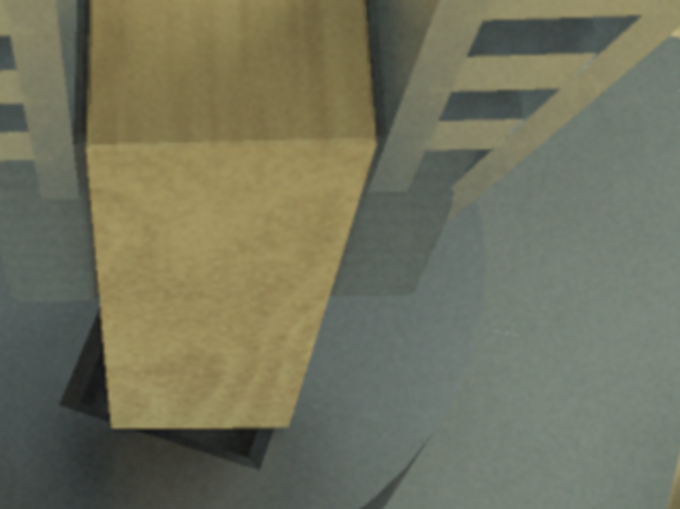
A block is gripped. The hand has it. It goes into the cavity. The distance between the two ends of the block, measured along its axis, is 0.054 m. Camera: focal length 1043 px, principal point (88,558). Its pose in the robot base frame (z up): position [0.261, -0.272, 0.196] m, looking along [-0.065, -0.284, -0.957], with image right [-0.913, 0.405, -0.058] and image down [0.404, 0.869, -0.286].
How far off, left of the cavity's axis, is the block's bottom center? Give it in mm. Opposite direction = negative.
-0.8
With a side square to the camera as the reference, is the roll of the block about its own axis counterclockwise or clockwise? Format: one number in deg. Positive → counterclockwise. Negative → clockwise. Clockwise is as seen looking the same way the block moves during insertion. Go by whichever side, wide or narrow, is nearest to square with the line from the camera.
5
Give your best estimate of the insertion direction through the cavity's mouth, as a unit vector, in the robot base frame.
[0.00, 0.00, -1.00]
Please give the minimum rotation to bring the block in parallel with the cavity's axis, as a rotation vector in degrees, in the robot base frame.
[0, 0, 0]
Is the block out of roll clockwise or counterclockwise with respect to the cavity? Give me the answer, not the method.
Counterclockwise
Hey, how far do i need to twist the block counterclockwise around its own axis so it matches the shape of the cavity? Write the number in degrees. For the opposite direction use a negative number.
-20
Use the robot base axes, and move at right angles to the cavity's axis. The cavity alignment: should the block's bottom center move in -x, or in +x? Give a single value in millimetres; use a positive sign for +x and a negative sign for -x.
0.2
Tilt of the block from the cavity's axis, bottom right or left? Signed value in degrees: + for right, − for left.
0
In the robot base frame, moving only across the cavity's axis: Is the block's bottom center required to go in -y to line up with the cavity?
Yes
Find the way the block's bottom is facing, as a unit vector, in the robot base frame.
[0.00, 0.00, -1.00]
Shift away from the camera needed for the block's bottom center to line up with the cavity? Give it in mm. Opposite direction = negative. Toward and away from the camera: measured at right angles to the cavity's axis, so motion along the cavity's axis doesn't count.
0.9
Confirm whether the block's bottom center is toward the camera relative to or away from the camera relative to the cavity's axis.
Toward
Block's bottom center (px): (198,349)
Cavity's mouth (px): (192,346)
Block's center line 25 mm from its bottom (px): (208,237)
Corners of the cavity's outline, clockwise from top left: (139,248), (305,298), (249,451), (78,396)
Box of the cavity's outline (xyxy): [78, 248, 305, 451]
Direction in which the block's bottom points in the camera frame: [0.06, 0.29, 0.96]
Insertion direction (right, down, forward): [0.06, 0.29, 0.96]
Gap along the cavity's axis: 1.1 mm
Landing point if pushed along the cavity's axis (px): (198,353)
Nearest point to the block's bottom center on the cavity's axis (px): (193,342)
